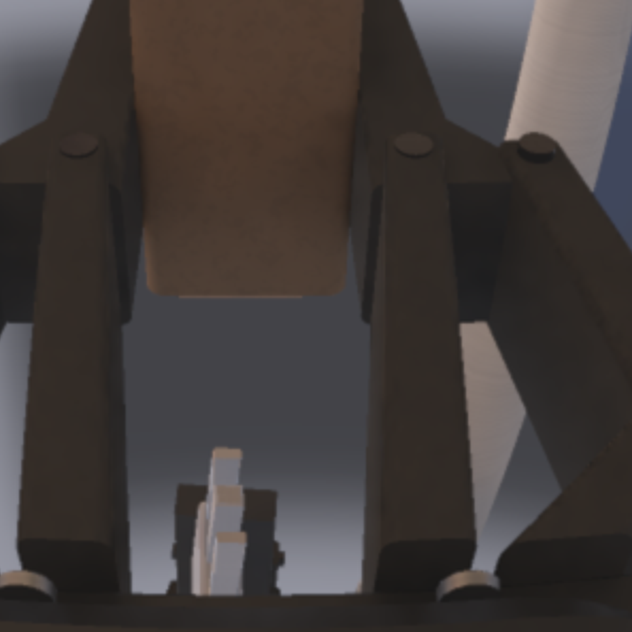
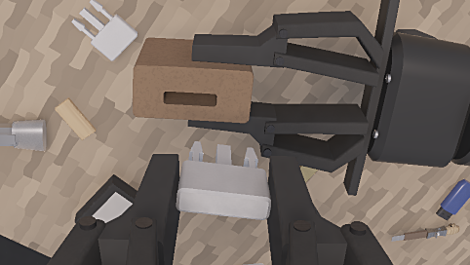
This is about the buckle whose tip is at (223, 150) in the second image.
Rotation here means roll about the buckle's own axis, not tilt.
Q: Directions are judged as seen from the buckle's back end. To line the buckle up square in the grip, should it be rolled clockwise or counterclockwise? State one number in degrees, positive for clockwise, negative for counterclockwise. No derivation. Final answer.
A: -6.4

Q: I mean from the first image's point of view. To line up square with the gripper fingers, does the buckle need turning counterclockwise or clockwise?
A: clockwise

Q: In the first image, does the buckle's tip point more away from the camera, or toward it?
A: toward

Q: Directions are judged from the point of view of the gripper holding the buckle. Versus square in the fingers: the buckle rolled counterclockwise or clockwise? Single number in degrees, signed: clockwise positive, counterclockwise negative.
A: +6.4

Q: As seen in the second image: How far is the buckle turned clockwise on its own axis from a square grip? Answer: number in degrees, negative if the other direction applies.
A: +6.4
